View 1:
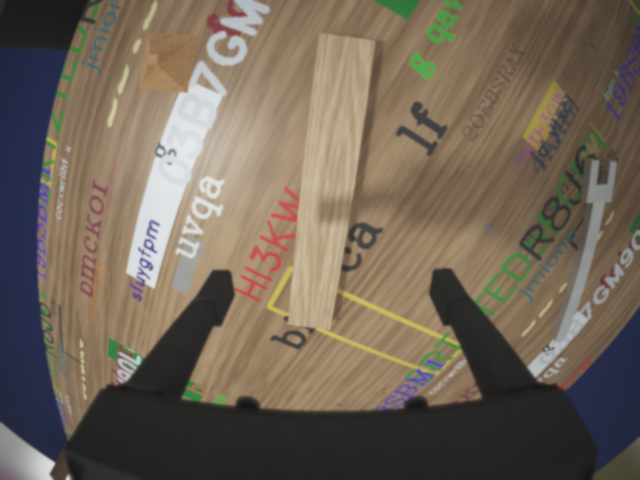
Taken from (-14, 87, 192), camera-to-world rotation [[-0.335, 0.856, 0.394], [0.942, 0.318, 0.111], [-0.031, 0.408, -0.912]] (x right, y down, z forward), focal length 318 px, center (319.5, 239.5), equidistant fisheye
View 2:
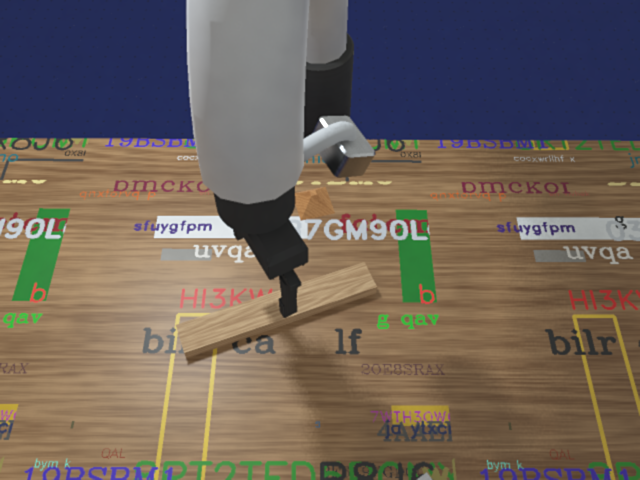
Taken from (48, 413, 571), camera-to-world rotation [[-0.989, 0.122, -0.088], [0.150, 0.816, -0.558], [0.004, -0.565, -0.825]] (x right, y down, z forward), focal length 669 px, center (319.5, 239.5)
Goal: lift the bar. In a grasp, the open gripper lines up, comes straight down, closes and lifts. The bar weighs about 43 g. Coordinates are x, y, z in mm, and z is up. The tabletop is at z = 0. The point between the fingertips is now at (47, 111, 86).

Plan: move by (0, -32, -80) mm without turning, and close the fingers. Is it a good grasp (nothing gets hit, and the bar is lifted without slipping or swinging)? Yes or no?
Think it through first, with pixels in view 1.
Open fingertips: (221, 198) and (347, 196)
Their height above the table: 6 mm
Way in: a finger hits the bar at (349, 189).
Answer: No

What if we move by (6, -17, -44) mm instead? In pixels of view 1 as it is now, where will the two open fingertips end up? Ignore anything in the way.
(223, 239) and (373, 237)

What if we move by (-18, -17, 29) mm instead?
(168, 268) and (434, 268)
